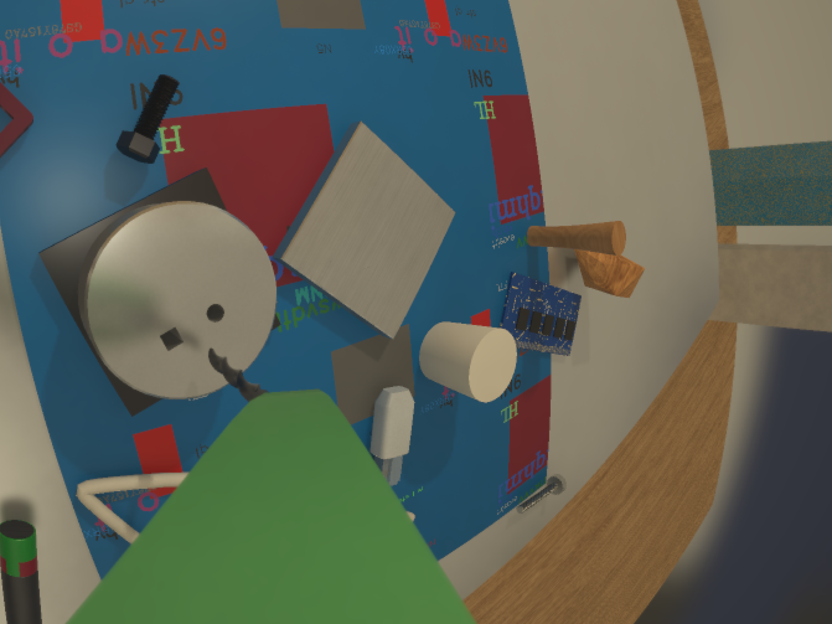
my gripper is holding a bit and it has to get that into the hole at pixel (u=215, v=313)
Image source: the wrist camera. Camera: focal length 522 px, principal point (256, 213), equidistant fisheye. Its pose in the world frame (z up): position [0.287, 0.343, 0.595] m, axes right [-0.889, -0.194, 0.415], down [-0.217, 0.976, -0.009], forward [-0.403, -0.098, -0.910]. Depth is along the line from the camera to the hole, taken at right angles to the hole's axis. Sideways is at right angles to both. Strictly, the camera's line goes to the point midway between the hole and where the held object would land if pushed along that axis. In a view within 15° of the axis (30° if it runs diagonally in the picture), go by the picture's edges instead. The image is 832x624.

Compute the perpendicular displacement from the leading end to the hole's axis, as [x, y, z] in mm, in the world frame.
[-1.5, -11.8, 0.0]
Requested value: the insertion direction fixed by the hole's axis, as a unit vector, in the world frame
[0.00, 0.00, -1.00]
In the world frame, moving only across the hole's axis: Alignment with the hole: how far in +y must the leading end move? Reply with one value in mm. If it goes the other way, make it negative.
-11.8
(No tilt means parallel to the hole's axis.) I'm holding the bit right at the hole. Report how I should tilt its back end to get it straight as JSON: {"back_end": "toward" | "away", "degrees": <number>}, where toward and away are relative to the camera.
{"back_end": "away", "degrees": 2}
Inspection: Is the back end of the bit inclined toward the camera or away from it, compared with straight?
The back end is inclined 2° toward the camera.
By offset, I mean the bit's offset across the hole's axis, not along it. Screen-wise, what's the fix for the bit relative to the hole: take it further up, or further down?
Take it further up on the screen.
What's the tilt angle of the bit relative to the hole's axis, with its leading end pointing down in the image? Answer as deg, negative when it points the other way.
-3
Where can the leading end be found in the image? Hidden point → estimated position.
(212, 355)
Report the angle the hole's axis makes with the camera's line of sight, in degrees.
22
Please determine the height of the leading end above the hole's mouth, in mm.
8.0
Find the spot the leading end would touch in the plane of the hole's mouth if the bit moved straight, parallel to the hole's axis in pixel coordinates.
(203, 349)
